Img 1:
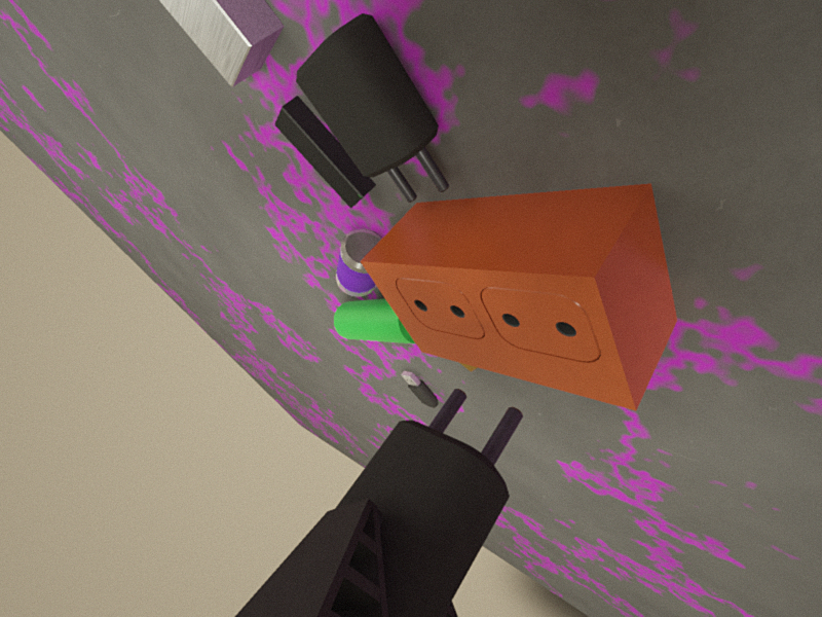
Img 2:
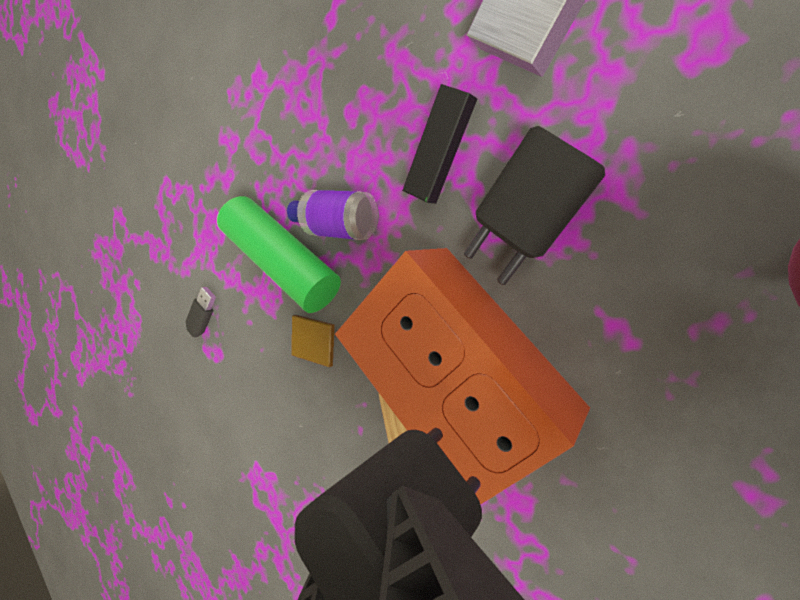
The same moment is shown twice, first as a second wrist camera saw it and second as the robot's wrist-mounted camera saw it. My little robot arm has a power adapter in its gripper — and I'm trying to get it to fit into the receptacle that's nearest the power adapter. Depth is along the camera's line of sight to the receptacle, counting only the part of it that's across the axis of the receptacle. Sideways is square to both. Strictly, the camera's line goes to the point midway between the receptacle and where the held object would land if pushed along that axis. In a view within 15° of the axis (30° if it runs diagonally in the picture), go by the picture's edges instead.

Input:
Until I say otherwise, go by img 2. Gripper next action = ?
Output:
It's lined up and straight, so push it straight in.
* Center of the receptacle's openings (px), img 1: [536, 324]
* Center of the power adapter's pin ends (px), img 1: [487, 401]
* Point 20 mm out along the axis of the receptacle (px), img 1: [505, 374]
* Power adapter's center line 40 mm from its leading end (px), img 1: [402, 532]
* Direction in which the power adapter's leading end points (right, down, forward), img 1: [0.58, -0.70, 0.42]
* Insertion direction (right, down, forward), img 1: [0.58, -0.70, 0.42]
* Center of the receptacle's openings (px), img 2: [487, 423]
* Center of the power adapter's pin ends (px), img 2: [456, 457]
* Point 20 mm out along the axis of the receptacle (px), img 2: [467, 445]
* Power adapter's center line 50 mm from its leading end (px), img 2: [367, 551]
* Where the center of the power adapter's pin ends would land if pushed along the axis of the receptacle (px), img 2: [487, 423]
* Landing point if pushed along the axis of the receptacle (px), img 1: [536, 324]
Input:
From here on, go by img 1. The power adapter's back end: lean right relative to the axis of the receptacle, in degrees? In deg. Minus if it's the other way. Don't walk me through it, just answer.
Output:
0
